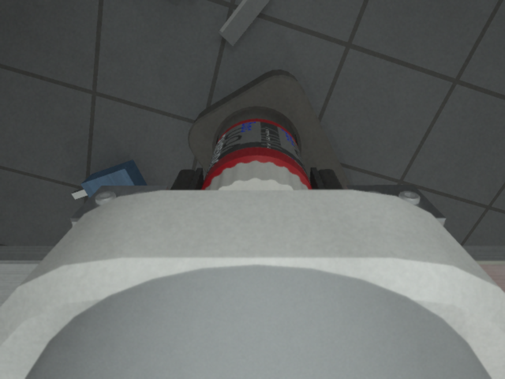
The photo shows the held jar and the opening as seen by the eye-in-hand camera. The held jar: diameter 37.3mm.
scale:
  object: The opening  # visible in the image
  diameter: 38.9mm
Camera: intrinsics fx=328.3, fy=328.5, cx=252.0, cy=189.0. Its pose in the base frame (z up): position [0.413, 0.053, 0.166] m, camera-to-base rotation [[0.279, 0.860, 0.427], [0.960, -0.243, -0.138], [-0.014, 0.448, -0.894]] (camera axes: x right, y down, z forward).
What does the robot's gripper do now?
It's lined up and straight, so push it straight in.
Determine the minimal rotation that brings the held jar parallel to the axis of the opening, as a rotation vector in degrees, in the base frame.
[0, 0, 0]
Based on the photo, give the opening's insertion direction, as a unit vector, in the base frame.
[0.00, 0.00, -1.00]
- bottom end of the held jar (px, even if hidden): (256, 159)
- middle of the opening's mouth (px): (256, 151)
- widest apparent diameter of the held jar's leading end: 76 px
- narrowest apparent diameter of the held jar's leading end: 71 px
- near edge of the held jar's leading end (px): (256, 122)
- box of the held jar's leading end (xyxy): [218, 122, 294, 192]
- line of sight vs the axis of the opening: 20°
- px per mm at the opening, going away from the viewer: 2.0
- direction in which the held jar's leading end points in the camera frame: [0.01, -0.45, 0.89]
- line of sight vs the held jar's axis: 21°
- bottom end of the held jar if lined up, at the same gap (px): (256, 159)
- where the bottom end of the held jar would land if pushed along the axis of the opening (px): (256, 150)
